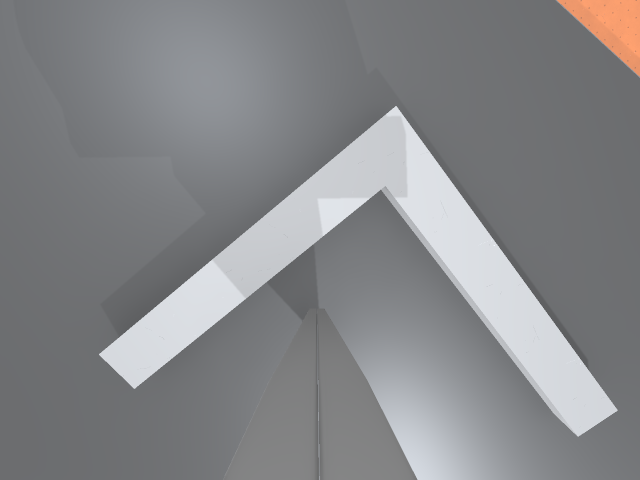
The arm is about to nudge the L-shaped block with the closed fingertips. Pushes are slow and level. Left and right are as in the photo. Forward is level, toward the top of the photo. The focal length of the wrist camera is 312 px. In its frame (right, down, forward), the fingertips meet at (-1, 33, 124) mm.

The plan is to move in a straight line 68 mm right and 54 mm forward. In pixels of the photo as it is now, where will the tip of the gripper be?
(498, 187)

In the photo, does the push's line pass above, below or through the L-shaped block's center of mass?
Through it

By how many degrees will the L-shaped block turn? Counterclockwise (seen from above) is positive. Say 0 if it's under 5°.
0
